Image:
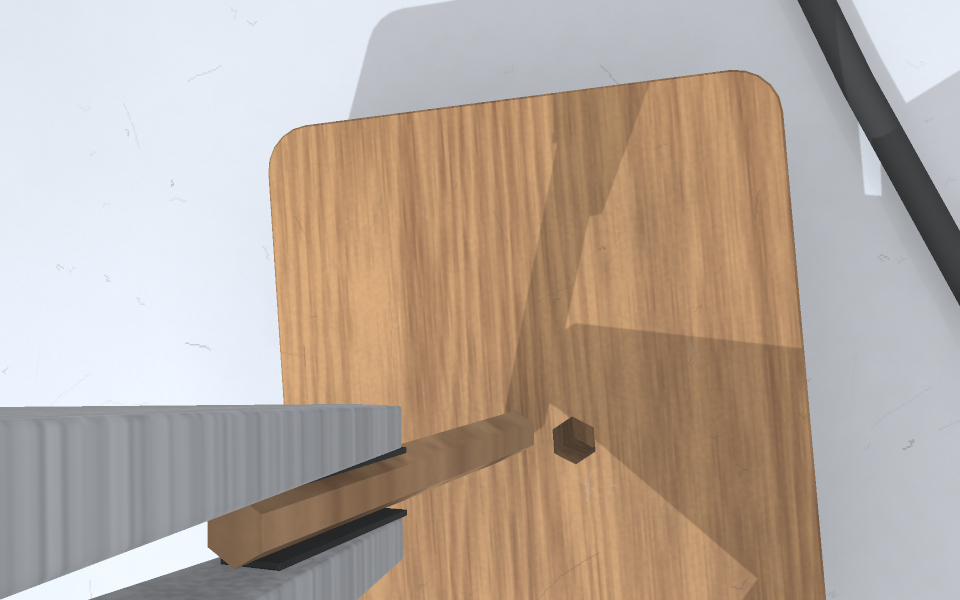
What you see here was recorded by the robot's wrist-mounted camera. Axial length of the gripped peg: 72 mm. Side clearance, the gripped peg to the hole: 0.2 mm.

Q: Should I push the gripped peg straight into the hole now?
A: No. Tilt the gripped peg's tail end 10° right, pivoting on its tip. Twist it 4° counterclockwise, as seen from its tail end. Shift the gripped peg 9 mm right and 1 mm toward the bottom of the picture. Then slide it straight in.

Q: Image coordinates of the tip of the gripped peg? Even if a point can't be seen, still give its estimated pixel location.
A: x=515, y=432

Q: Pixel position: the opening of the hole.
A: x=573, y=440

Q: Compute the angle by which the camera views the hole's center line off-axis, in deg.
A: 10°

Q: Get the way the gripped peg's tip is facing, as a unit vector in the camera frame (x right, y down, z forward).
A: [0.39, -0.01, 0.92]

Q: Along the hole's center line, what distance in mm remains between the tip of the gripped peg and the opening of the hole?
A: Can't tell exactly from nearly end-on: about 0 to 6 mm. A side view would help.

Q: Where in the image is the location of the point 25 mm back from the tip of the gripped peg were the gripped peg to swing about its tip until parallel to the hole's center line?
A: x=479, y=452

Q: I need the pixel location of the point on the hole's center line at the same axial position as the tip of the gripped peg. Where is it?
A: x=571, y=442

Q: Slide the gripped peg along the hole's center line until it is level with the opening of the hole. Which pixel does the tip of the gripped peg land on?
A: x=518, y=431
